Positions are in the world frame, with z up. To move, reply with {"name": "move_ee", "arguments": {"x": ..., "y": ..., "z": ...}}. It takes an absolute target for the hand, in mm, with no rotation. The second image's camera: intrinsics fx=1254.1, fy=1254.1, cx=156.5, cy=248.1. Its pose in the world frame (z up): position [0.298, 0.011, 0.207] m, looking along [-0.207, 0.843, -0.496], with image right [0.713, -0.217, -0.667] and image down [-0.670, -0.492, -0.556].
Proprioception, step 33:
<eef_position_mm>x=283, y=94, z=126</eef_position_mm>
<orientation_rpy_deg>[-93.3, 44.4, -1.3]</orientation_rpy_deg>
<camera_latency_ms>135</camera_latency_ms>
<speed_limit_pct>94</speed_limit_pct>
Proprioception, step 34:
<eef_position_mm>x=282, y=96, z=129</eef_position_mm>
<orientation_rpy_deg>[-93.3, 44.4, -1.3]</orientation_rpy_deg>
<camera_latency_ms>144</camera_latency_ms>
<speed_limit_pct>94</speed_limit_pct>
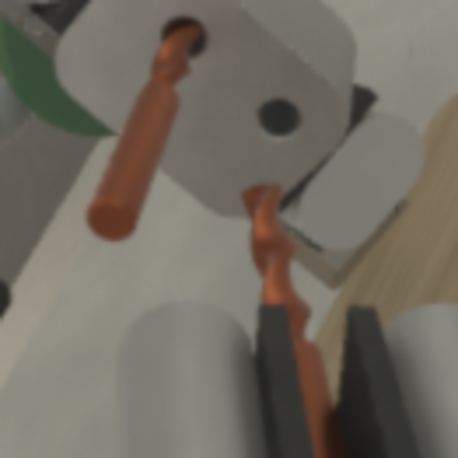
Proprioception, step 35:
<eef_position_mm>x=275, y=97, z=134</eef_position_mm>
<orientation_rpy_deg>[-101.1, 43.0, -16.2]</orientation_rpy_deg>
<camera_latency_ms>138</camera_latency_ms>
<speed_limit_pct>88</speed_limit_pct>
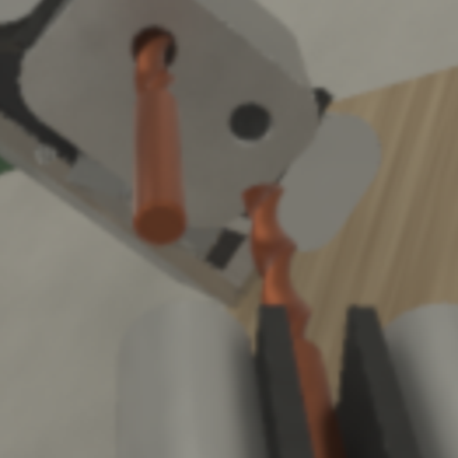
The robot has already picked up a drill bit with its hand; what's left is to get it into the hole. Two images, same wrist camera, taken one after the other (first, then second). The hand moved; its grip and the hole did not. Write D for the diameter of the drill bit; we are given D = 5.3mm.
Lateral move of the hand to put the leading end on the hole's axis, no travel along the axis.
{"name": "move_ee", "arguments": {"x": 275, "y": 97, "z": 134}}
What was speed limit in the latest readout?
88%
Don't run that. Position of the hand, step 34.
x=282, y=96, z=129
